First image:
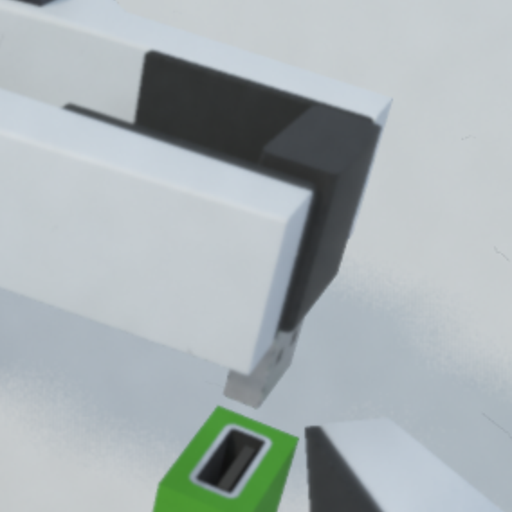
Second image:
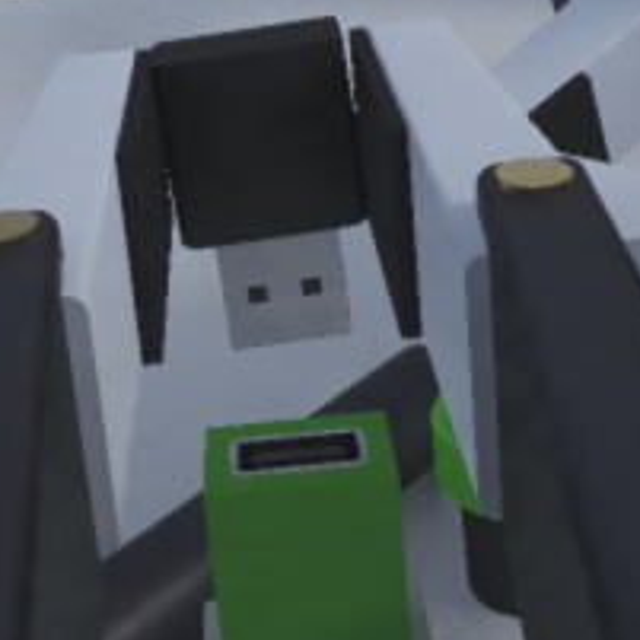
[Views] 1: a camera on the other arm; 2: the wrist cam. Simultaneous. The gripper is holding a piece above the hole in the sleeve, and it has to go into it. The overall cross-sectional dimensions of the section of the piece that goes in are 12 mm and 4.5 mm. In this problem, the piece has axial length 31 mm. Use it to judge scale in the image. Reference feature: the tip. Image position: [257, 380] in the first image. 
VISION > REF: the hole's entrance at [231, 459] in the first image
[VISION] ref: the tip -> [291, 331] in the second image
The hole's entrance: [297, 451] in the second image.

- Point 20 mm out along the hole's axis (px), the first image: [265, 328]
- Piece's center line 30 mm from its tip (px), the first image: [323, 142]
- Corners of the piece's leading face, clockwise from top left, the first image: [256, 352], [290, 365], [257, 410], [221, 396]
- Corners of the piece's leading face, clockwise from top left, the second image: [231, 328], [348, 311], [353, 333], [232, 351]
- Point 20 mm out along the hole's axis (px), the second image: [280, 273]
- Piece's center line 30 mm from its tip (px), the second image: [246, 46]
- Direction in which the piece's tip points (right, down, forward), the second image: [0.15, 0.96, 0.25]
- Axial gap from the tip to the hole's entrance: 13 mm
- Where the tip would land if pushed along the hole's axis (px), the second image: [303, 446]
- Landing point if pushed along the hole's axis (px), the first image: [235, 464]
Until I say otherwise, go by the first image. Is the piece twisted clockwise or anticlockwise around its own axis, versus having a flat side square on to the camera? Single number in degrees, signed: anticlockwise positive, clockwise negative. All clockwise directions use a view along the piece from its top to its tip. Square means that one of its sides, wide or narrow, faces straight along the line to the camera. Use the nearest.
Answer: -12
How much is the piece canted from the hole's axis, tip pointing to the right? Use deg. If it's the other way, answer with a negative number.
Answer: -1
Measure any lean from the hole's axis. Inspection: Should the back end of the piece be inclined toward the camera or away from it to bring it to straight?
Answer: The back end should be inclined 3° toward the camera.
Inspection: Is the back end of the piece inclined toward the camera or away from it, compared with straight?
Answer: The back end is inclined 3° away from the camera.
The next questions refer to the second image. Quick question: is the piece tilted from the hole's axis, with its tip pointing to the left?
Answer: No
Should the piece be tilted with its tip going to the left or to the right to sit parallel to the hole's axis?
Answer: Left
